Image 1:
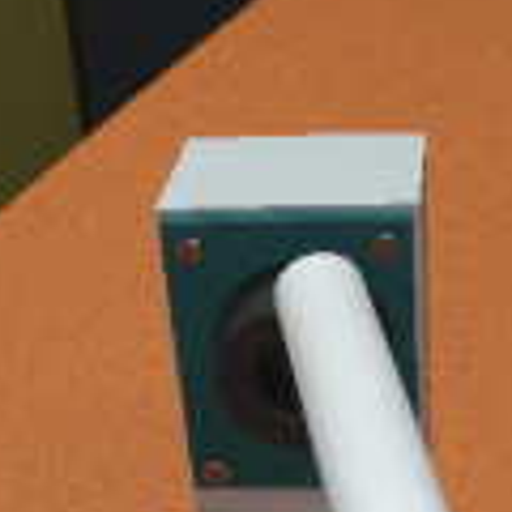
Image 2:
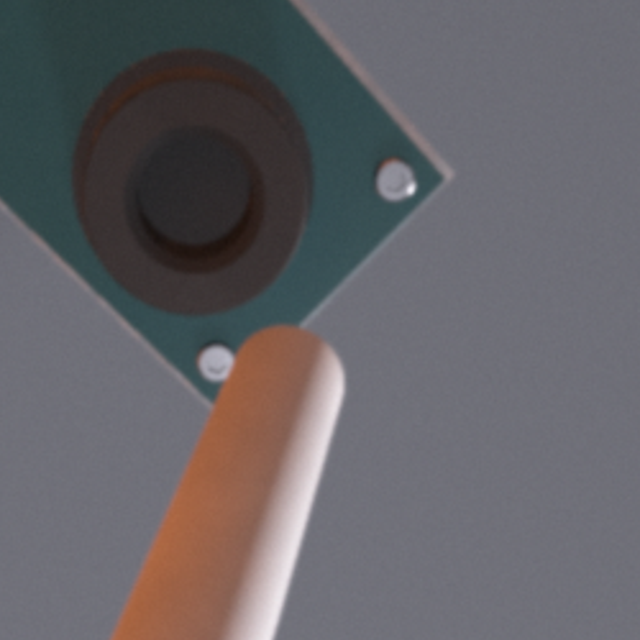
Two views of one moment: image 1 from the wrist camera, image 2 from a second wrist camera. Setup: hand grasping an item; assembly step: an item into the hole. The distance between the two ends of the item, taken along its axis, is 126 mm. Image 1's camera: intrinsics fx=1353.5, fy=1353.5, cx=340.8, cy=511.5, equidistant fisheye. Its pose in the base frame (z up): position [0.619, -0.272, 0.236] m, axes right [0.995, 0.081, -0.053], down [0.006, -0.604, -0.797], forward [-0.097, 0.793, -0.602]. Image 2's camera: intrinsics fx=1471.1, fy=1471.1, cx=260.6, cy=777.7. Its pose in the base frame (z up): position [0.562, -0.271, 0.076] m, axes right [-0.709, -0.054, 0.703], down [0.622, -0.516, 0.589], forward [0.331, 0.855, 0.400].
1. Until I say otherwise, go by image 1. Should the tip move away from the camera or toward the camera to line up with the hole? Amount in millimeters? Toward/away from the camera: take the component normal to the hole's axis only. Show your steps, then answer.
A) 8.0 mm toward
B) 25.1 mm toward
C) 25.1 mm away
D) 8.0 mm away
Tip at (319,293), hole at (296,381)
Gap along the axis ≈ 10.2 mm
Pushed straight in, it lands at (325,266)
Its miss has a component of 118.5 px toward the camera
Scale that way ≈ 4.73 px/mm
Offset = 118.5 / 4.73 = 25.1 mm
=> C
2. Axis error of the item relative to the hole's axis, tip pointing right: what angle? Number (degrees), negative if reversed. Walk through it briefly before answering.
Tip at (319,293)
50 mm back along its center line: (375,470)
If it were straight, that would be at (286,460)
The difference has a component of 90.3 px right
At about 7.08 px/mm, that's 90.3 / 7.08 = 12.8 mm
Its rear end leans asin(12.8 / 50) = 15° that way, so its tip points left
=> -15
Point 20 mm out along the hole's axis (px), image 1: (284,441)
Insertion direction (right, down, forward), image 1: [0.08, -0.60, 0.79]
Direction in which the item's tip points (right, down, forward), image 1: [-0.17, -0.63, 0.76]
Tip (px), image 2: (287,380)
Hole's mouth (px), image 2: (194,201)
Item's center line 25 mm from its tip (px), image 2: (257,462)
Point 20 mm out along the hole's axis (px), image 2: (197,230)
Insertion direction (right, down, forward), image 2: [-0.05, -0.52, 0.85]
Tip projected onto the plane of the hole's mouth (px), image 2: (282,360)
